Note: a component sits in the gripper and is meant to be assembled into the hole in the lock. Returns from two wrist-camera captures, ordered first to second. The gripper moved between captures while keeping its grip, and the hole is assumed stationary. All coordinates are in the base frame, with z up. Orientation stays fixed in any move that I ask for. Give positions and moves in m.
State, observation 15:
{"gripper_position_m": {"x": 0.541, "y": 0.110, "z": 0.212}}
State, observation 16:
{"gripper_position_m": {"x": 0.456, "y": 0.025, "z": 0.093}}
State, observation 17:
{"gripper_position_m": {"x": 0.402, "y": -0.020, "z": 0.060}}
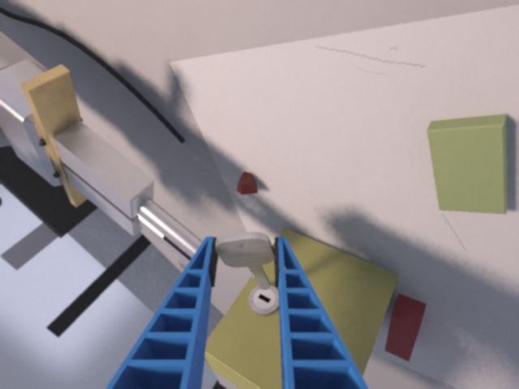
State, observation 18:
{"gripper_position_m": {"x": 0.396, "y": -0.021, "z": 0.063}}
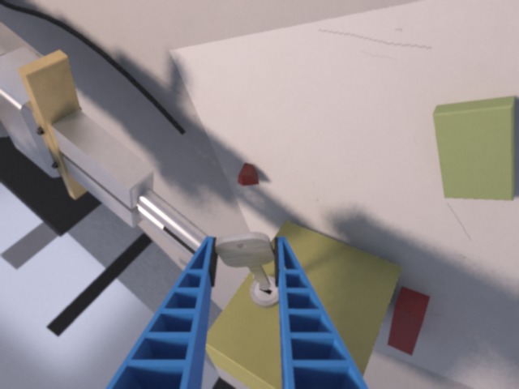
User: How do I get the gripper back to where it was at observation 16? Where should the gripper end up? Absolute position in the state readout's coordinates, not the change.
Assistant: {"x": 0.456, "y": 0.025, "z": 0.093}
